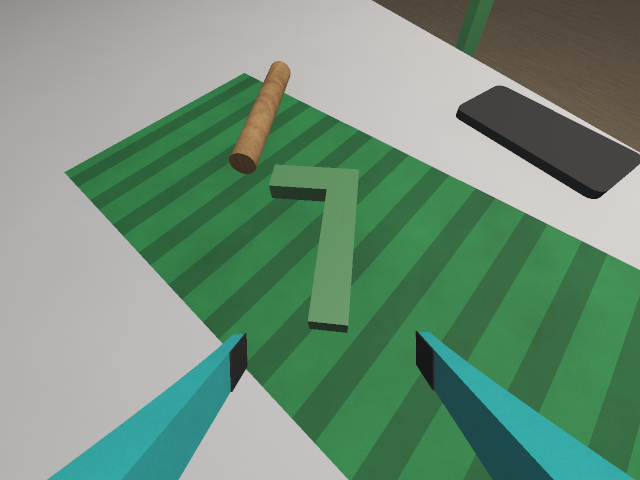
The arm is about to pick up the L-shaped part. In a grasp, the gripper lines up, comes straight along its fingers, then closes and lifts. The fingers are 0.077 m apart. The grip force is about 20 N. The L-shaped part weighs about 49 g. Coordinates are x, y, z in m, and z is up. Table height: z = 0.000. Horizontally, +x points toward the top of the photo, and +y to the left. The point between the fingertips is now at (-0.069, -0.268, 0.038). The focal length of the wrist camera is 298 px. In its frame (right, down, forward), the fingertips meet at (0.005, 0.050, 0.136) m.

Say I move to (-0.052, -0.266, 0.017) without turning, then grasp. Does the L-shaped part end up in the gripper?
No.
